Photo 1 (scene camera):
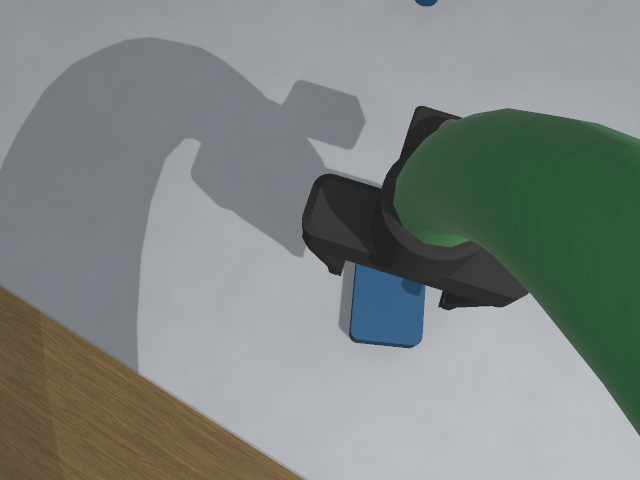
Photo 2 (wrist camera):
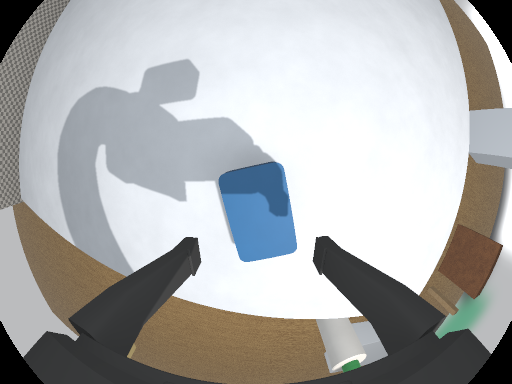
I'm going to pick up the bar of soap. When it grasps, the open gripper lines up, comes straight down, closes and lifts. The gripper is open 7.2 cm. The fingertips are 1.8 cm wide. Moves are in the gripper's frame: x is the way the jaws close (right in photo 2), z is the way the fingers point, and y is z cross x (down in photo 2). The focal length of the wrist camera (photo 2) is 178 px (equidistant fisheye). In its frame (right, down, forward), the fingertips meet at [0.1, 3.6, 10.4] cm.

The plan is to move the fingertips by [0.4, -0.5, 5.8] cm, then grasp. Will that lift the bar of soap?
Yes

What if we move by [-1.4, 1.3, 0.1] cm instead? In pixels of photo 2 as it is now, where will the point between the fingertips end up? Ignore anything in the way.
[234, 268]

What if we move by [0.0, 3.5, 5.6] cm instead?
[256, 253]

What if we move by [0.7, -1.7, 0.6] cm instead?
[267, 223]

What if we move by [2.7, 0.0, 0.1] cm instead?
[300, 249]
